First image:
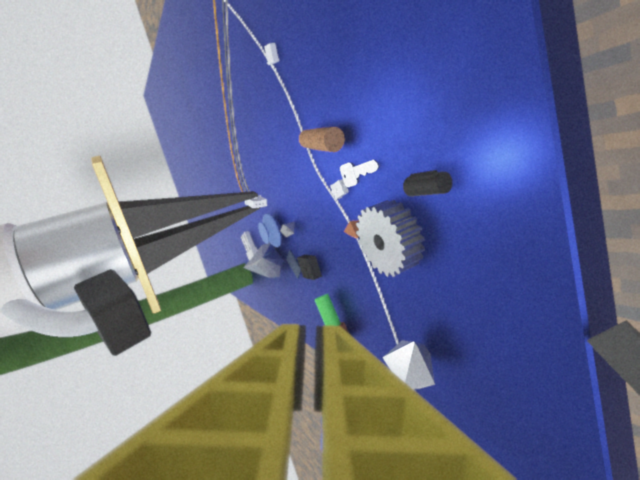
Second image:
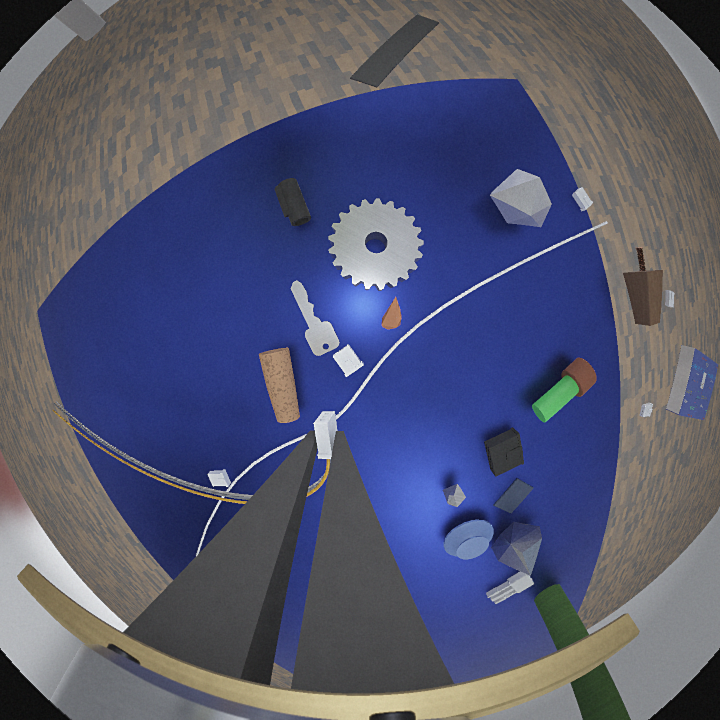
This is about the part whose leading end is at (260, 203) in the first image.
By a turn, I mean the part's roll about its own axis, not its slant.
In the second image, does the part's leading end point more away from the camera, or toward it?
toward

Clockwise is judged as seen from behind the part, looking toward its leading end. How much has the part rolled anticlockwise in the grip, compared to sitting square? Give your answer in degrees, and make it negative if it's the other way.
10

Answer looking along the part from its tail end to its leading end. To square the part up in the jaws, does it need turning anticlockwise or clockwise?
clockwise
